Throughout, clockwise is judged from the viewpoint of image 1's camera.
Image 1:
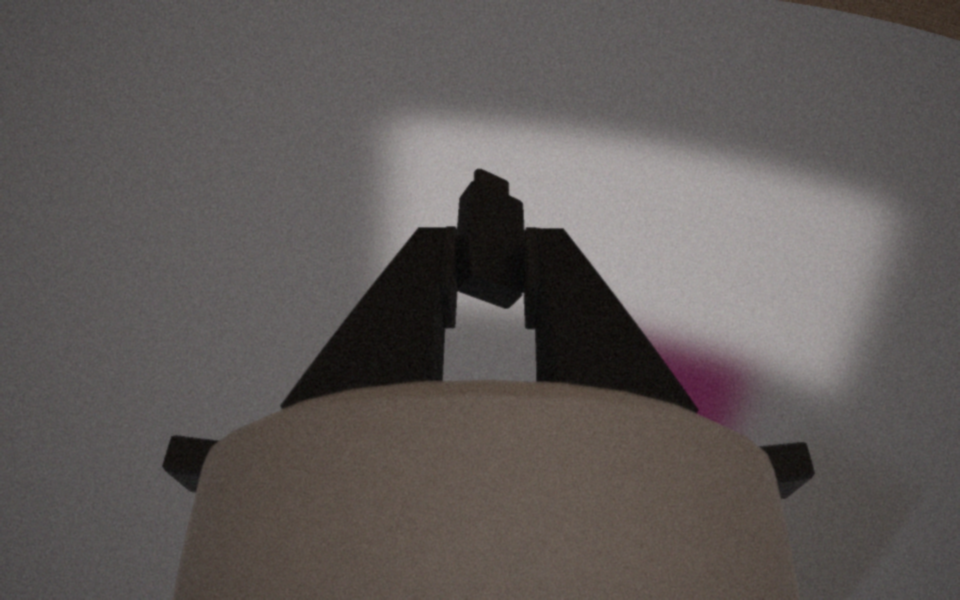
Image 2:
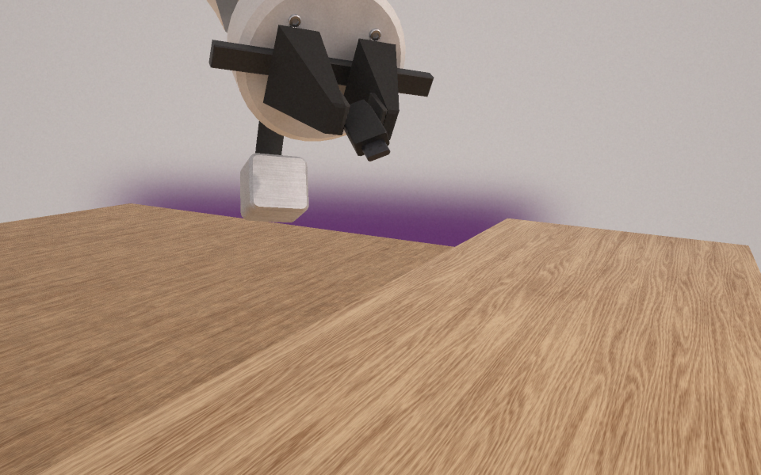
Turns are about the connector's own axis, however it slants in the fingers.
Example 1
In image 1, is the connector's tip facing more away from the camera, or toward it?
Away

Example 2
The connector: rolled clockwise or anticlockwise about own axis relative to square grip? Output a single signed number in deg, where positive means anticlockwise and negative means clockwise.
-30

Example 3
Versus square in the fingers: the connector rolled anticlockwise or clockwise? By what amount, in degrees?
30° clockwise
